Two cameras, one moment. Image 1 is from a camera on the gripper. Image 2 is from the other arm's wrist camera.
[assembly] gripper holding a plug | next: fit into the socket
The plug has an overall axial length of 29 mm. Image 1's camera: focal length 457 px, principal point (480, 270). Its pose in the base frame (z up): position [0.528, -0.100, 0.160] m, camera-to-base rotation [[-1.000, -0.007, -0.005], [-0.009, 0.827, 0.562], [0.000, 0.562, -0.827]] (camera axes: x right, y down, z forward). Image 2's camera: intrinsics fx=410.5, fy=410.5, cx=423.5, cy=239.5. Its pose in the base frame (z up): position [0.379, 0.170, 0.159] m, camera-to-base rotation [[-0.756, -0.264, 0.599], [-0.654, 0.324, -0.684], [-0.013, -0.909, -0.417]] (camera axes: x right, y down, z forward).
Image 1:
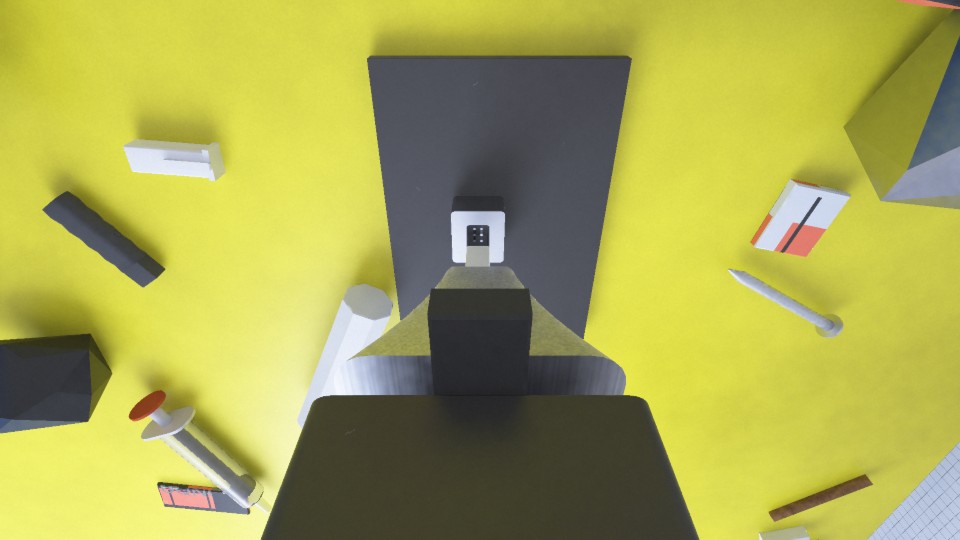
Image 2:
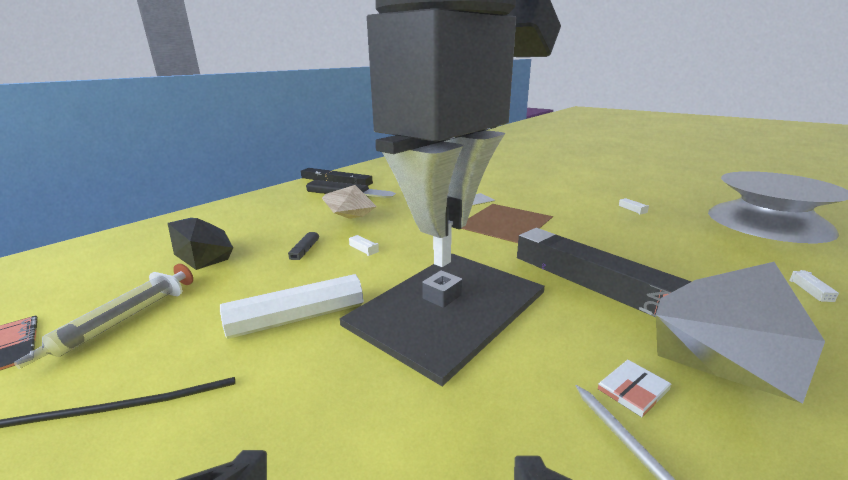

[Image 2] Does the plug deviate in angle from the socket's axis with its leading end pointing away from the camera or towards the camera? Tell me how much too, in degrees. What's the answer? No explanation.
0.0°
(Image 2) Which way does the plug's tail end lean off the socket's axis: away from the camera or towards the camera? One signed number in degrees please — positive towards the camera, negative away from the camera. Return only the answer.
0.0
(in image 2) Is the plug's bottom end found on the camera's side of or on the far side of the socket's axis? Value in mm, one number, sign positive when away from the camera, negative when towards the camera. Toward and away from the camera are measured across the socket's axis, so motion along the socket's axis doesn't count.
0.0
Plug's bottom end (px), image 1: (477, 257)
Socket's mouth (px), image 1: (478, 237)
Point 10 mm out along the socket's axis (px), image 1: (477, 252)
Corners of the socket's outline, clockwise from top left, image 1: (466, 225), (489, 225), (489, 250), (466, 250)
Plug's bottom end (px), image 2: (442, 263)
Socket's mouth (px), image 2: (442, 280)
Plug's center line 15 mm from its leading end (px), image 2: (442, 242)
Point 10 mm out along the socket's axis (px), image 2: (442, 267)
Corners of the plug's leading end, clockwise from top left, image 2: (433, 264), (442, 258), (451, 262), (442, 267)
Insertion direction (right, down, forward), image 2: [0.01, 0.91, 0.42]
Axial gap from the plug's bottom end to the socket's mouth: 13.2 mm
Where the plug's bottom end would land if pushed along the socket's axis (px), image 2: (442, 280)
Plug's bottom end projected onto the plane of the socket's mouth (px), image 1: (478, 237)
